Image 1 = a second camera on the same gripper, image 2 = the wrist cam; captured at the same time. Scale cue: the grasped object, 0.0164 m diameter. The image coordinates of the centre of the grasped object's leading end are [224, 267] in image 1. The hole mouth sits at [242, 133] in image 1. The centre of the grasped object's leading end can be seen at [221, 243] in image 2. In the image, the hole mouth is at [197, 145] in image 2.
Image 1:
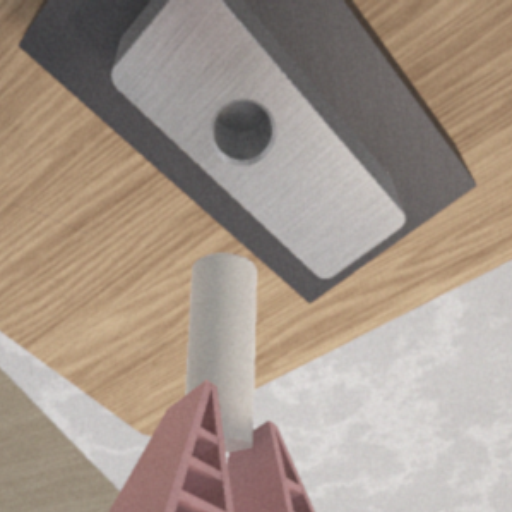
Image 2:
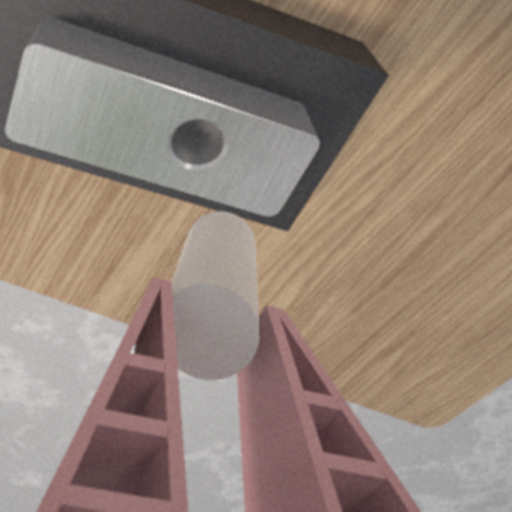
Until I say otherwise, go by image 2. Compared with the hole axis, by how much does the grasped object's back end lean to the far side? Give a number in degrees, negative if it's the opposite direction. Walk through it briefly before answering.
If it were straight, the grasped object would be seen about 43° from end-on
It's seen about 18° from end-on
Its back end leans 43 - 18 = 25° to the near side, so its tip points to the far side
Final answer: -25

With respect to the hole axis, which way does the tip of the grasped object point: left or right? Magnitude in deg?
right, 5°

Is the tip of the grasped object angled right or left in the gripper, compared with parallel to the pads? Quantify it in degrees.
right, 16°

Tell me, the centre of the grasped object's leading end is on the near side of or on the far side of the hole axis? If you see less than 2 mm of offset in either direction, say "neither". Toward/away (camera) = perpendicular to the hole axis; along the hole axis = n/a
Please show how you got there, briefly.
Image 2: tip at [221, 243], hole at [197, 145]
Image 1: tip at [224, 267], hole at [242, 133]
Let g be the gap along the axis, d the offset away from image 2's camera, and s the offset to the right in image 2
s ≈ 3.7 mm
In image 2 it looks 24.2 mm out along the axis: 0.54 g + 0.84 d - 0.02 s = 24.2
In image 1 it looks 30.5 mm out along the axis: 0.43 g - 0.83 d - 0.35 s = 30.5
Solving: g = 57.9 mm, d = -8.3 mm
Final answer: near side

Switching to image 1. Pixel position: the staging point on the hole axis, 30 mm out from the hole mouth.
[245, 184]

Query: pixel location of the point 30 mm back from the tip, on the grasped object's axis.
[220, 380]

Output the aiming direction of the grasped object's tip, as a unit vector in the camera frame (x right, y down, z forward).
[0.03, -0.97, 0.26]

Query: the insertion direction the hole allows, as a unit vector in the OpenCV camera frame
[-0.02, -0.76, 0.65]

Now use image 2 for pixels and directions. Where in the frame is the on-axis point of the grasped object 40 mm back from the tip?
[209, 316]

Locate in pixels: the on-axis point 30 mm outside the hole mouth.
[202, 199]

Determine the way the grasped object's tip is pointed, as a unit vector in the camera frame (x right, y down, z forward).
[0.14, -0.14, 0.98]

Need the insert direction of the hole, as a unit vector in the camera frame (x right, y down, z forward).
[0.00, -0.54, 0.84]

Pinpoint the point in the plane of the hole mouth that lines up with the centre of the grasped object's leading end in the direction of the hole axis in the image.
[206, 122]

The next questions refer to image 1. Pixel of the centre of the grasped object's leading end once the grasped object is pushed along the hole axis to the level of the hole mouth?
[222, 154]

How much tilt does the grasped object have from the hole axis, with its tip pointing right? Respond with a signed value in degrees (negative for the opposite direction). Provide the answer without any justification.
4

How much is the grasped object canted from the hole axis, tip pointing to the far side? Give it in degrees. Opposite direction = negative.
-26

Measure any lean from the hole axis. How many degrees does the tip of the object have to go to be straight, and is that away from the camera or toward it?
26°, away from the camera
